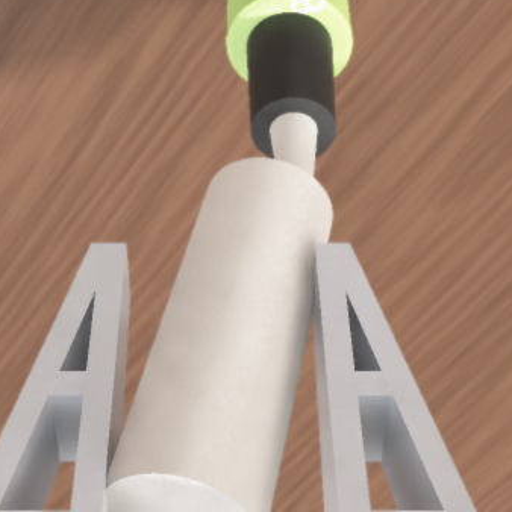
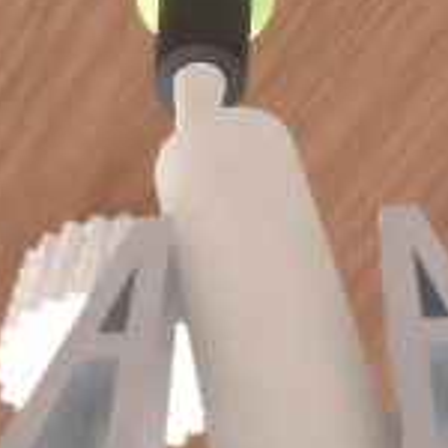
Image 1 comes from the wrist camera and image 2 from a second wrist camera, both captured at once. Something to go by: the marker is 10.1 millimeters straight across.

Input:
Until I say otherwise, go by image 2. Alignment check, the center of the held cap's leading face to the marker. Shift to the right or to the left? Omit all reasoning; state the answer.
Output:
left

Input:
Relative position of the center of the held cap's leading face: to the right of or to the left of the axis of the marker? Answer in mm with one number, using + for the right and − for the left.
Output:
2.7

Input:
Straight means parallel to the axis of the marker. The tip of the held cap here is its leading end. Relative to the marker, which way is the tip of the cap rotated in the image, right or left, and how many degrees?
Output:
Left, 11.6 degrees

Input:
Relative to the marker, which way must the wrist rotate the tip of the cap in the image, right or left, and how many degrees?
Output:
Right, 11.6 degrees

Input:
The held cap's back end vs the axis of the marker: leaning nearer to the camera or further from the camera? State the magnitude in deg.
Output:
further, 0.5°

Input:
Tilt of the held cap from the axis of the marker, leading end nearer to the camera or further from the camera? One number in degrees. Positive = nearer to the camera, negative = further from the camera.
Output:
0.5

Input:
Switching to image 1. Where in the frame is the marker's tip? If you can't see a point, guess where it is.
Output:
(296, 195)

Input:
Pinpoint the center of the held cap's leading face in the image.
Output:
(269, 206)

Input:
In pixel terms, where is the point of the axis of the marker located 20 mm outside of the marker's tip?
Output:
(304, 354)

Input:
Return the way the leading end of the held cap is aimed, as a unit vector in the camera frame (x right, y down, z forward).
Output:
[0.22, -0.56, 0.80]

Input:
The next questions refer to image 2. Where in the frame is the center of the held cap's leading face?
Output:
(225, 162)

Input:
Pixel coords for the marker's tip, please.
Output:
(195, 151)

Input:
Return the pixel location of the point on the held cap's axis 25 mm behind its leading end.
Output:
(285, 387)

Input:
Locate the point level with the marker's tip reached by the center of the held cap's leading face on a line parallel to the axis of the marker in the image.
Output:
(225, 150)

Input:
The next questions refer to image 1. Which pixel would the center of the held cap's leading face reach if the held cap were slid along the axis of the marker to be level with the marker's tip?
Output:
(269, 195)

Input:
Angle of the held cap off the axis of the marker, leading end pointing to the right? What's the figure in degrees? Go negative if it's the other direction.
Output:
11.3

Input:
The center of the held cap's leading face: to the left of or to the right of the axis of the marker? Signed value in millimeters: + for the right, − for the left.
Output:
-2.7

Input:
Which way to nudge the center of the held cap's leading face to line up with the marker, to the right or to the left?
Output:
right
